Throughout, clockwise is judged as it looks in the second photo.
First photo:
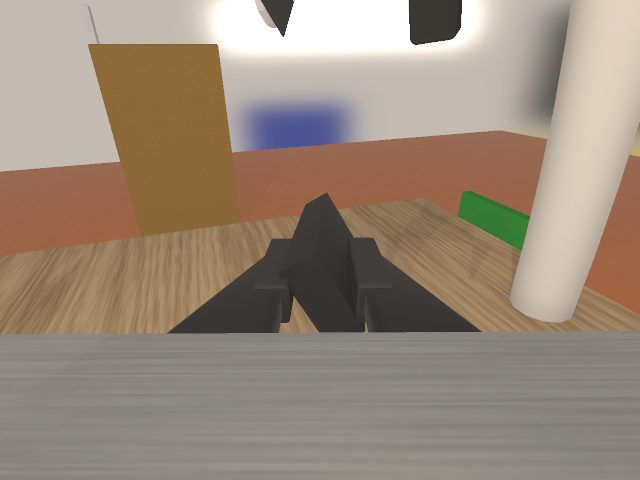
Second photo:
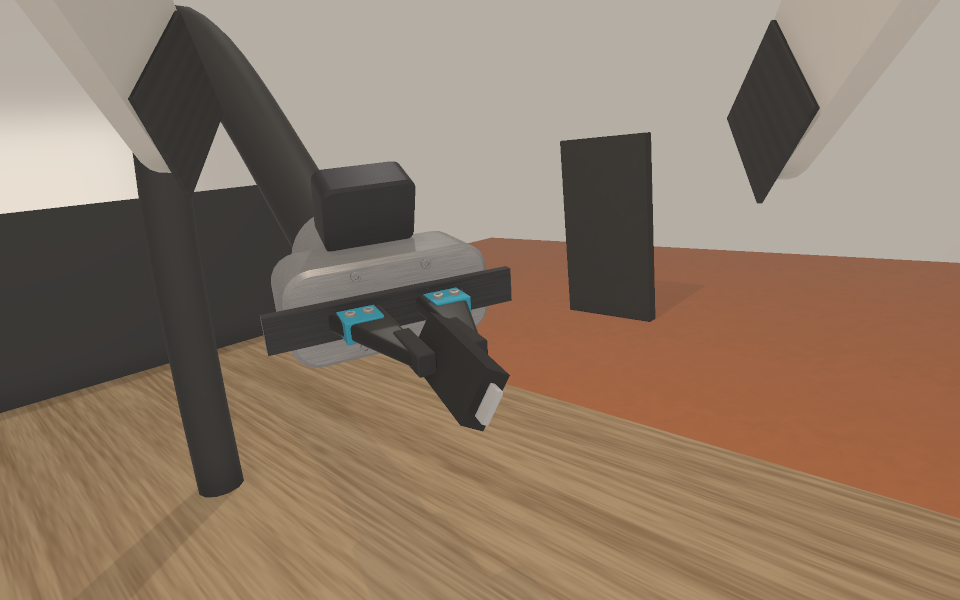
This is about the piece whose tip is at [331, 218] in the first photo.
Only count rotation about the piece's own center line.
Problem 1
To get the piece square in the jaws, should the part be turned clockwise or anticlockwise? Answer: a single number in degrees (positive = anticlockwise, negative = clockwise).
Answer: 30.3
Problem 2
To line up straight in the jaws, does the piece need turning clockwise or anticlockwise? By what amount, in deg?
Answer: 30.3 degrees anticlockwise
